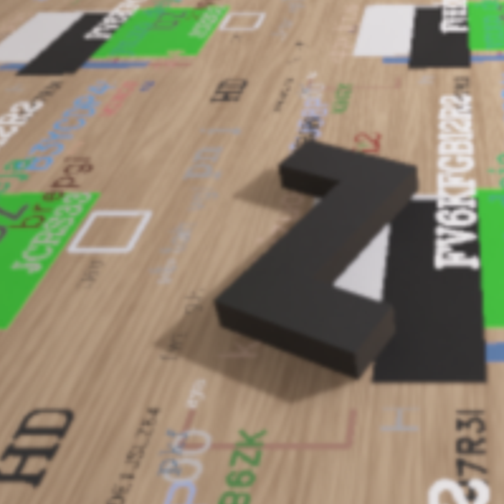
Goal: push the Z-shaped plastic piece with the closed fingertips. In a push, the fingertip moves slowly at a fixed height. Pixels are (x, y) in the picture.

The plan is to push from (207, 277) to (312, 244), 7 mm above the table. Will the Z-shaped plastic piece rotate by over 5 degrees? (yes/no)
yes
